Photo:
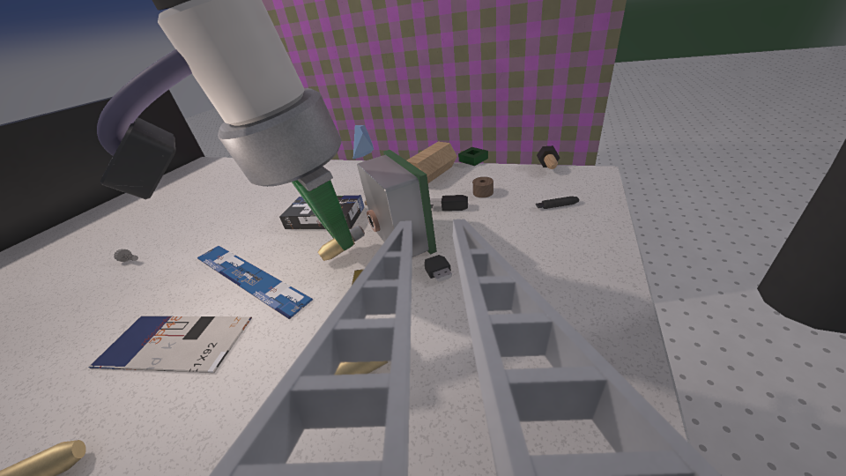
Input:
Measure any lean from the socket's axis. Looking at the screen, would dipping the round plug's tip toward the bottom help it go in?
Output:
Yes

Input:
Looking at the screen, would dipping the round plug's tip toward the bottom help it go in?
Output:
Yes

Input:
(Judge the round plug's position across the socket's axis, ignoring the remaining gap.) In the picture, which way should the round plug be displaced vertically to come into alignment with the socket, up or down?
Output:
Up

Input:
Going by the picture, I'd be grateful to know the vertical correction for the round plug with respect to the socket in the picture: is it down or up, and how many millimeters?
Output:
Up, 4.4 mm
